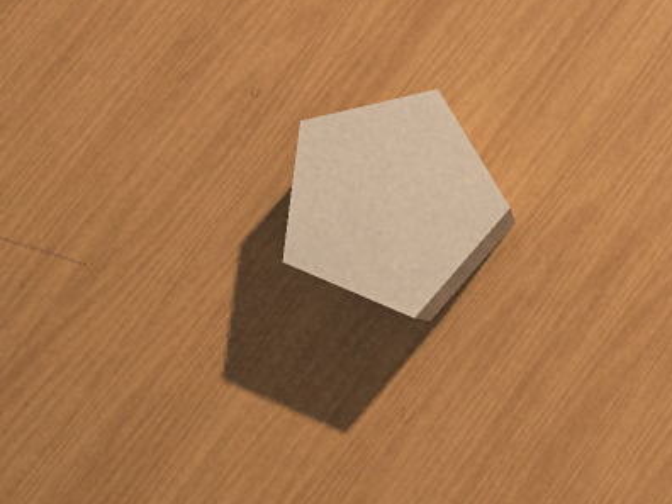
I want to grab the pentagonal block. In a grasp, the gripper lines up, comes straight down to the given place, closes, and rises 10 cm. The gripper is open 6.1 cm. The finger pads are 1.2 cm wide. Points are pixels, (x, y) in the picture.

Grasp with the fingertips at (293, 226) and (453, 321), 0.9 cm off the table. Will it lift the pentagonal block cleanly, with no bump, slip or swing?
Yes
